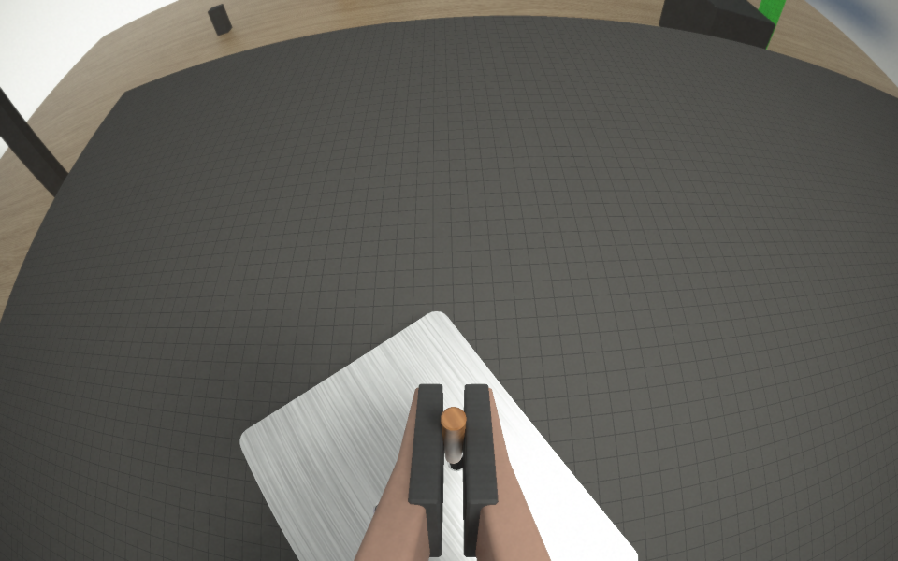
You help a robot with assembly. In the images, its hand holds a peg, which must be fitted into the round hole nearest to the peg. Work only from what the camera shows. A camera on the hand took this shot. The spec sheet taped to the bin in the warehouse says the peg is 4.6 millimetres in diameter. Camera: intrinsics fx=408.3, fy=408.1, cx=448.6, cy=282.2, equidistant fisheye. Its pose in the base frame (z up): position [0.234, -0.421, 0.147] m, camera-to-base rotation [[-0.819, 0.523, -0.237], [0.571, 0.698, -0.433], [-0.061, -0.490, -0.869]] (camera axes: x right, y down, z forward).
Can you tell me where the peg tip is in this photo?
[453, 455]
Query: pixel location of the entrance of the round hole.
[456, 462]
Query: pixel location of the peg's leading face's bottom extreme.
[453, 463]
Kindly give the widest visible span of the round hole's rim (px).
16
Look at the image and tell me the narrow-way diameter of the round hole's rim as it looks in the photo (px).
15
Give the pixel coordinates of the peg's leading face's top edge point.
[453, 447]
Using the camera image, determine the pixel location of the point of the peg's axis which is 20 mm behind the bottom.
[453, 440]
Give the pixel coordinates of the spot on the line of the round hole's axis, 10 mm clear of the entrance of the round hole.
[455, 459]
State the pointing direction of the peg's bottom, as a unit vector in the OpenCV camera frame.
[0.01, 0.56, 0.83]
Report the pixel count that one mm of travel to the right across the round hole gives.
3.1
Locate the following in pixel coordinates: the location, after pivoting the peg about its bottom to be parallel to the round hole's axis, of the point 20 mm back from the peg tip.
[448, 447]
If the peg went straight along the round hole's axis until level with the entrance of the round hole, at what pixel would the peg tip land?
[457, 462]
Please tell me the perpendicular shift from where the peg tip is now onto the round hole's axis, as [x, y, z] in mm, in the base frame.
[0.2, -0.1, 0.0]
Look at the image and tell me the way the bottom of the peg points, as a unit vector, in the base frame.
[0.09, 0.04, -0.99]
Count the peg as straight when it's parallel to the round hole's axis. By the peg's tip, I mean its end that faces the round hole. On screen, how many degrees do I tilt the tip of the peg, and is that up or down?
5°, up
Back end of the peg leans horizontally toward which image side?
Right
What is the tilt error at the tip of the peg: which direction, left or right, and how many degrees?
Left, 3°
